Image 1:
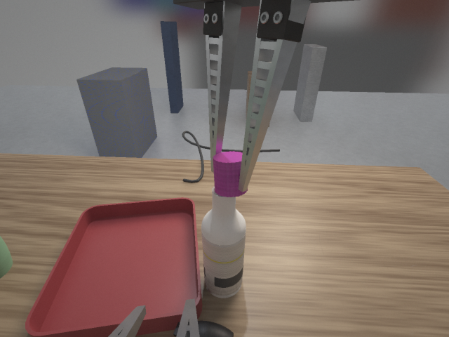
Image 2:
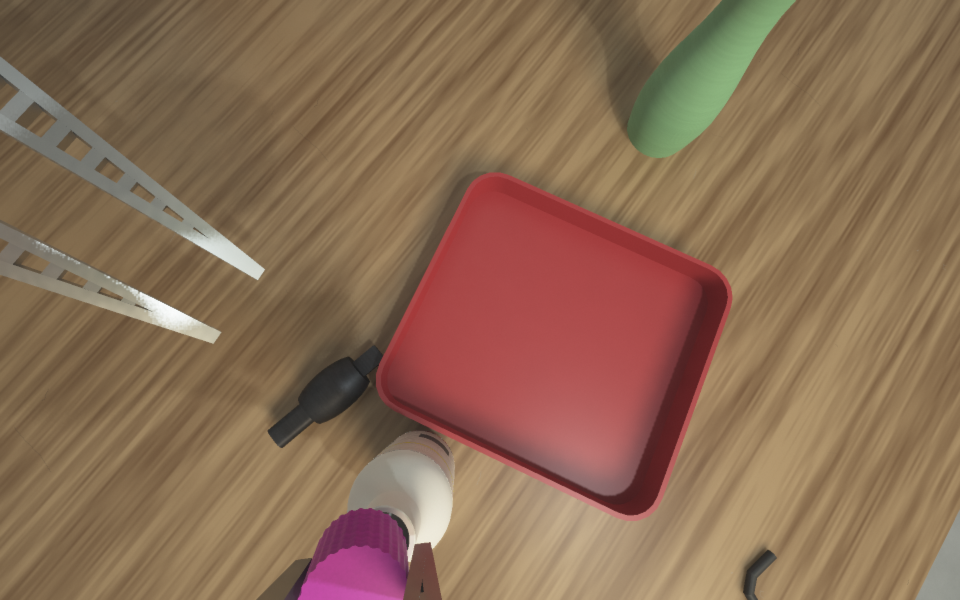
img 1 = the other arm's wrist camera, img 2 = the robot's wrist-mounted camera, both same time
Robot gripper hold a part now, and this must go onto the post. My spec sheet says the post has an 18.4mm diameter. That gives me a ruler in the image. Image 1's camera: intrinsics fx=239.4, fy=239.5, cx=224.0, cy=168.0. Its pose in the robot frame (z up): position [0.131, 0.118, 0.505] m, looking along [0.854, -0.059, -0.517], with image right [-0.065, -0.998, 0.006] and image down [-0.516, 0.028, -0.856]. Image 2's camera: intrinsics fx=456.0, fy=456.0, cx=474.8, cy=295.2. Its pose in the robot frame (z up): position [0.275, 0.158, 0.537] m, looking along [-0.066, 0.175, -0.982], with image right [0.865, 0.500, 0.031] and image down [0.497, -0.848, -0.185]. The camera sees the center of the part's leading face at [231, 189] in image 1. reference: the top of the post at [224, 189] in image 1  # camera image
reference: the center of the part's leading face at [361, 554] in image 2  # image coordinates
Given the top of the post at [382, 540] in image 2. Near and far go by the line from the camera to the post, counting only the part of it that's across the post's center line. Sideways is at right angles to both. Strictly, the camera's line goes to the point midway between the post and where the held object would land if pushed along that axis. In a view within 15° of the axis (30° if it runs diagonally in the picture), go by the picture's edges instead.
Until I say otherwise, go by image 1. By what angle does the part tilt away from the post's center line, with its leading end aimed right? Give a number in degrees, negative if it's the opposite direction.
+2
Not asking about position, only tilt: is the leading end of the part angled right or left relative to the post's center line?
Right
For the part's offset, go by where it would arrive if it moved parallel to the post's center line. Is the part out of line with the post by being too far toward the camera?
Yes
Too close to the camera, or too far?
Too close.
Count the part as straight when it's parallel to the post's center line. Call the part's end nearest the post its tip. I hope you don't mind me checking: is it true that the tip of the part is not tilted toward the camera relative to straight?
No
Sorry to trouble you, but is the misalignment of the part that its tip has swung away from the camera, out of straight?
No
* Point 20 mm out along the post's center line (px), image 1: [224, 166]
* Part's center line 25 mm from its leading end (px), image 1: [230, 157]
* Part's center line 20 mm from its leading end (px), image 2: [357, 591]
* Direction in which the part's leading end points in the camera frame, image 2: [-0.19, 0.13, 0.97]
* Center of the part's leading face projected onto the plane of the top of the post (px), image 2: [363, 551]
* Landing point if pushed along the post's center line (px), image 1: [231, 191]
